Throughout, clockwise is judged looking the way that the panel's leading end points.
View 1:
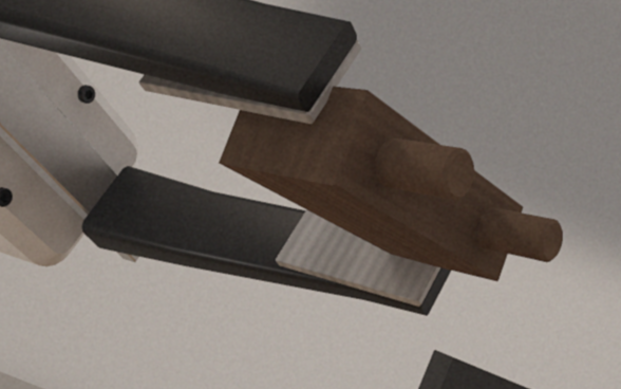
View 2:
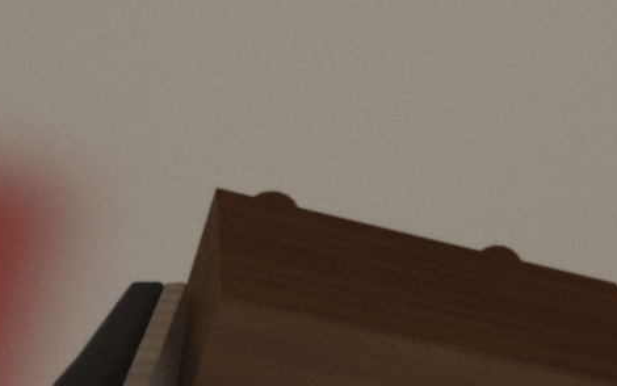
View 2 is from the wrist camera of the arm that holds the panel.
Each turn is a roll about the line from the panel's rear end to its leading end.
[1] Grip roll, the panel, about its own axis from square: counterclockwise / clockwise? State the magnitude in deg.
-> clockwise, 18°
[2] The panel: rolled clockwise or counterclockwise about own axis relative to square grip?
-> clockwise
